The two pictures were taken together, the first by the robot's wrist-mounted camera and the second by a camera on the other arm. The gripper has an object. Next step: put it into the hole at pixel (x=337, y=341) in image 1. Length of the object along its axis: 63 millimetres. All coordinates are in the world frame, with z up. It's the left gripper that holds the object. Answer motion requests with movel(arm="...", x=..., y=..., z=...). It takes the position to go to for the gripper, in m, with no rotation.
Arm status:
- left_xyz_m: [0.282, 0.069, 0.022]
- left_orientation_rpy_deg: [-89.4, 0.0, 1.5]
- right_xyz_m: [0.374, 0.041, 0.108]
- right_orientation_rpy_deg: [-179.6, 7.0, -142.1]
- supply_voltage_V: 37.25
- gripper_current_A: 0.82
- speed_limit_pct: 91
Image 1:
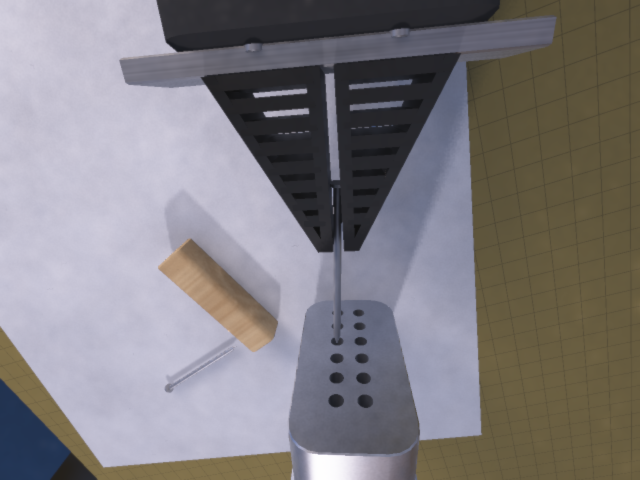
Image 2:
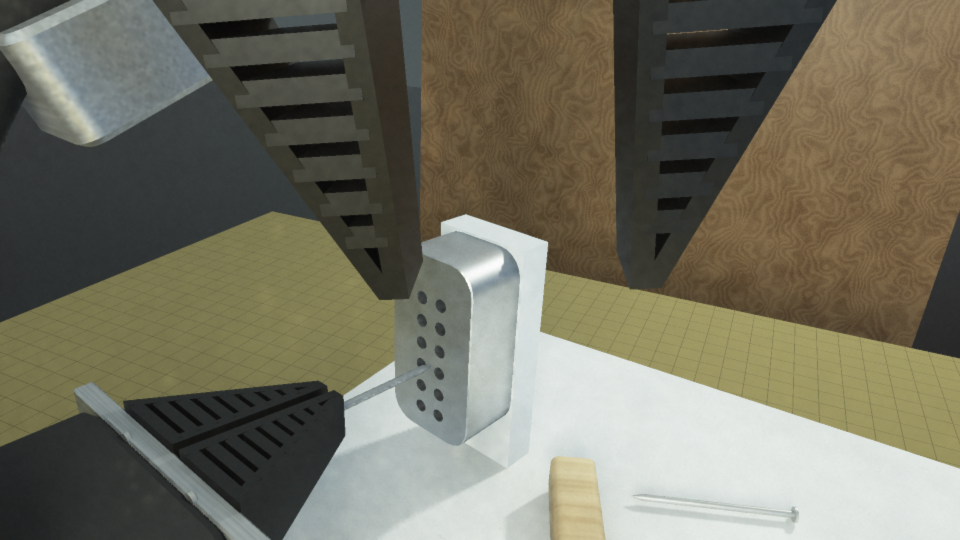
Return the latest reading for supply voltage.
37.25 V

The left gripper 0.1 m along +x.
movel(arm="left", x=0.382, y=0.069, z=0.022)
